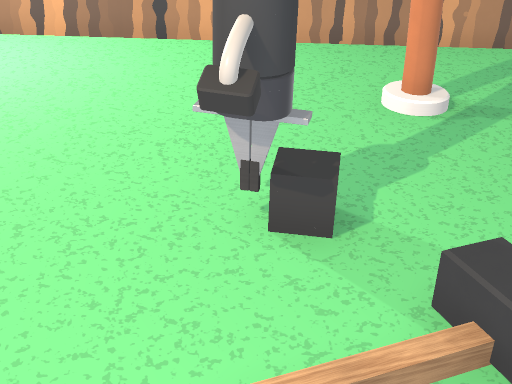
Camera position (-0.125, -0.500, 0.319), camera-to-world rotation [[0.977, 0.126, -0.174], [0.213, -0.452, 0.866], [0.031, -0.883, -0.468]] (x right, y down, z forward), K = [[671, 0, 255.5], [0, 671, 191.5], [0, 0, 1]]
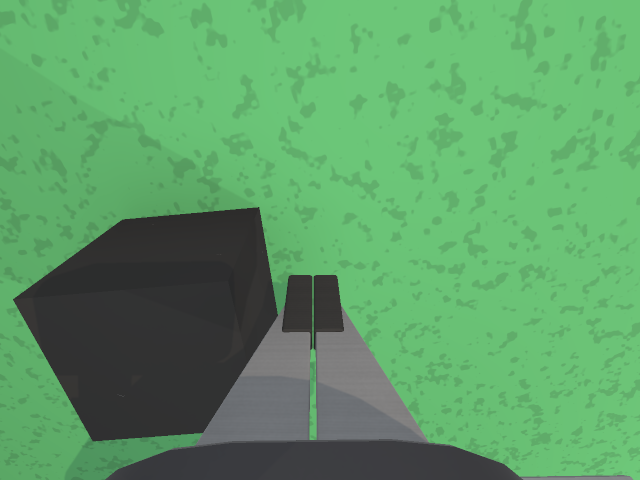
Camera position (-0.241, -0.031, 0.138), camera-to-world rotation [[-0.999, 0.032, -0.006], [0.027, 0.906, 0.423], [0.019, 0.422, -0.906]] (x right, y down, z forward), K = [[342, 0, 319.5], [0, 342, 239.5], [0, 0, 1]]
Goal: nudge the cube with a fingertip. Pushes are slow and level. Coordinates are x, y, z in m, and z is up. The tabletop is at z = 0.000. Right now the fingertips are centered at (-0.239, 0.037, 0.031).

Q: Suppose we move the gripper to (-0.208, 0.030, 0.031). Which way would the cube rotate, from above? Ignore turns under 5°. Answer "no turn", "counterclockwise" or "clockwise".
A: counterclockwise

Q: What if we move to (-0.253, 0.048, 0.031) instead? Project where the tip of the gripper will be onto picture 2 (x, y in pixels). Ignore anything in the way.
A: (349, 307)

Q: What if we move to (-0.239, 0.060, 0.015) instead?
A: (314, 309)

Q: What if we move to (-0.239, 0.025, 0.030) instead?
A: (311, 253)
